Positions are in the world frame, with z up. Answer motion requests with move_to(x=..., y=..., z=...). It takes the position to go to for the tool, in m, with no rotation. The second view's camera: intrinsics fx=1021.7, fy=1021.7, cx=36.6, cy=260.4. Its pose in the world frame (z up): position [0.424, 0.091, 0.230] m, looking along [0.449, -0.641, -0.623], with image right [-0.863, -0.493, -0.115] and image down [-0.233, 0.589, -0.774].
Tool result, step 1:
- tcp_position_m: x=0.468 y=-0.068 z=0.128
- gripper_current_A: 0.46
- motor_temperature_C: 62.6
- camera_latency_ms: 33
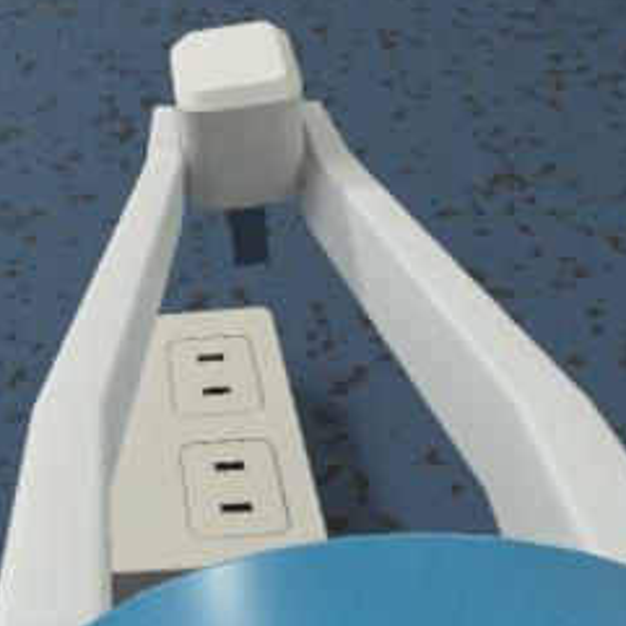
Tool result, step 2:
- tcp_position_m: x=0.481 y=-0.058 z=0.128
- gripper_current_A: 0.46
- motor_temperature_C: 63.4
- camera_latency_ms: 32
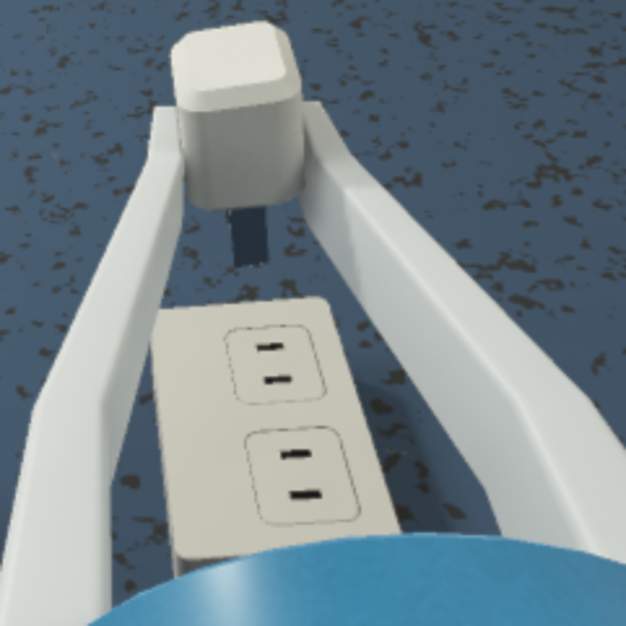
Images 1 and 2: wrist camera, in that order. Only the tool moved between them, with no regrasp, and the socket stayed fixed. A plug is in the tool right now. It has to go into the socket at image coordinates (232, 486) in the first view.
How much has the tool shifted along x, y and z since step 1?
x=0.013 y=0.010 z=0.000
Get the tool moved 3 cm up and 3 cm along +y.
move_to(x=0.481, y=-0.028, z=0.158)
